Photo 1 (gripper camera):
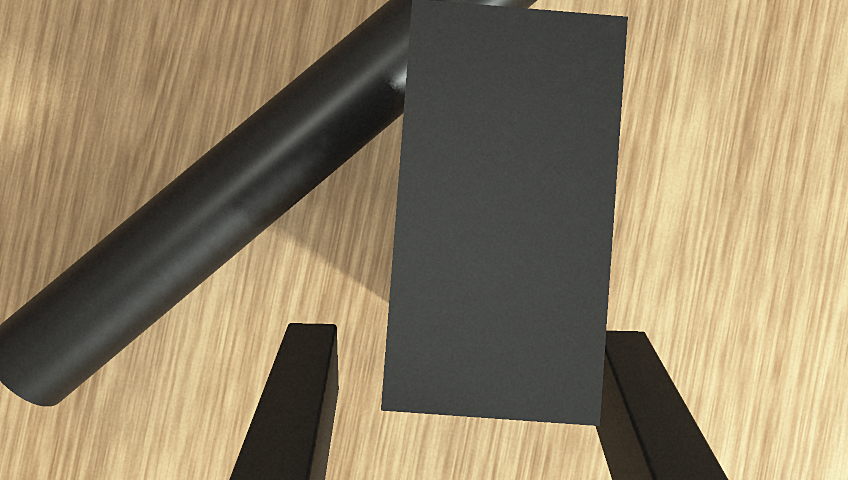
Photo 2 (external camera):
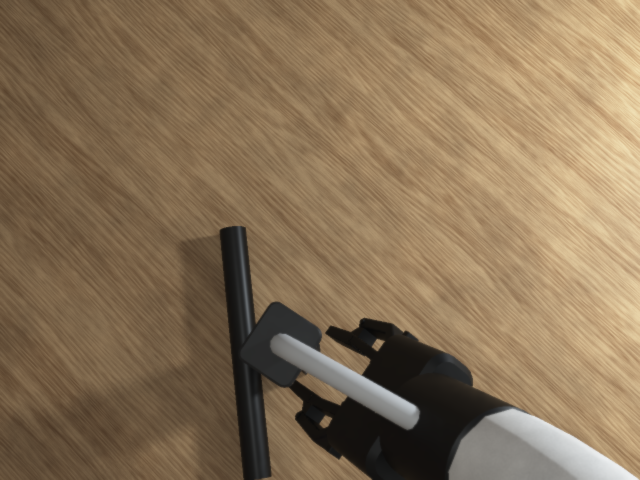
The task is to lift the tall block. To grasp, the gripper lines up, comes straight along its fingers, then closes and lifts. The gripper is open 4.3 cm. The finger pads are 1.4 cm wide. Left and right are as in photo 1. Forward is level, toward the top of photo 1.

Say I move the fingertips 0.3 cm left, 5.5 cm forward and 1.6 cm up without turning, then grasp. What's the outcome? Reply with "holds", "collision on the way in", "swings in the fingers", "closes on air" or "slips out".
holds
